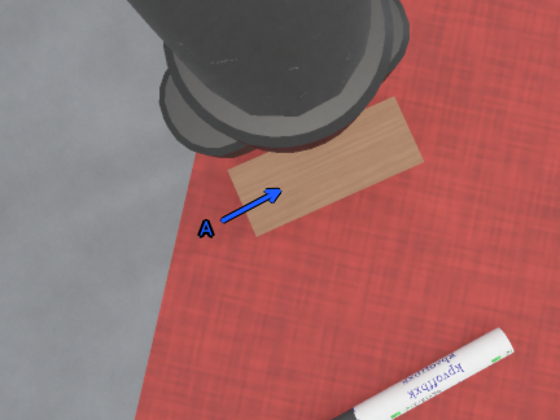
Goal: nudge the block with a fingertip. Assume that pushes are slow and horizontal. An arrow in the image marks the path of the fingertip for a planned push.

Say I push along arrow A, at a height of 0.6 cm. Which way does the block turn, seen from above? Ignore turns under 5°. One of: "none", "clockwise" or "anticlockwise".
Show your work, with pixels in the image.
The push goes from [223, 220] to [278, 191].
In the image, it goes mostly right.
The center of mass is at [324, 166].
The push's line passes through the center of mass.
Pushing right, through the center of mass, slides it with almost no turn.
Answer: none
